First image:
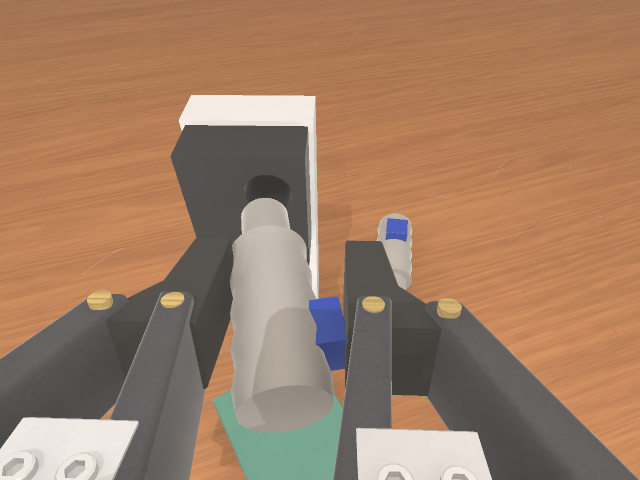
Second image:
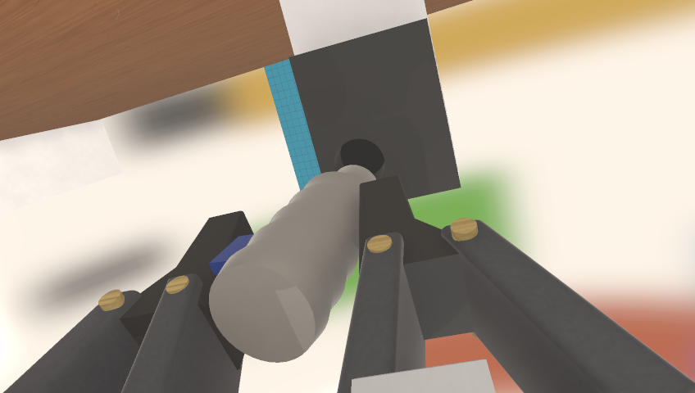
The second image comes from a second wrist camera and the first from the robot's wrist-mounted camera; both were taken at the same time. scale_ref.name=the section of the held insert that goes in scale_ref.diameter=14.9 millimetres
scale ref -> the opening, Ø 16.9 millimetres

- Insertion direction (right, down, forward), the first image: [0.03, -0.73, 0.69]
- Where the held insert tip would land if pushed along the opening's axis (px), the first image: (270, 185)
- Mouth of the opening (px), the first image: (268, 193)
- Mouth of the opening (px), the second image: (359, 164)
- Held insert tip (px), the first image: (264, 215)
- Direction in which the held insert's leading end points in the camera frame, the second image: [0.28, -0.37, 0.89]

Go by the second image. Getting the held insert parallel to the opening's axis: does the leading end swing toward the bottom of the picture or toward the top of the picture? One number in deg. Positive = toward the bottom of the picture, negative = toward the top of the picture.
+6

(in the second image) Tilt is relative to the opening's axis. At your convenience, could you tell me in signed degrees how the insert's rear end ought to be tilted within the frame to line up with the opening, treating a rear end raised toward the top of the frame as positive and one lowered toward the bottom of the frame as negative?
+6°
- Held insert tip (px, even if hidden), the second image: (355, 187)
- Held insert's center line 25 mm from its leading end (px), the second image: (330, 221)

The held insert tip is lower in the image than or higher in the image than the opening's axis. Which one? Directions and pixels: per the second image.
Lower

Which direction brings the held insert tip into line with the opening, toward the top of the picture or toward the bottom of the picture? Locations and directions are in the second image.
Up

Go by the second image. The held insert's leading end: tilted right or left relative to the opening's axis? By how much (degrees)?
10° right

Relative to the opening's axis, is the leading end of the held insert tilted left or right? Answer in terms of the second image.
Right
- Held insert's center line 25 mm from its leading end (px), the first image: (270, 272)
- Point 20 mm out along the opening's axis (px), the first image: (260, 234)
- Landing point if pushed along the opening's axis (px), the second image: (359, 175)
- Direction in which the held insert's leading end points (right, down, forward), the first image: [-0.16, -0.67, 0.72]

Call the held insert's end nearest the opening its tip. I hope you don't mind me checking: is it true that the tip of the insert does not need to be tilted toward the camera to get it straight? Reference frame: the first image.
No
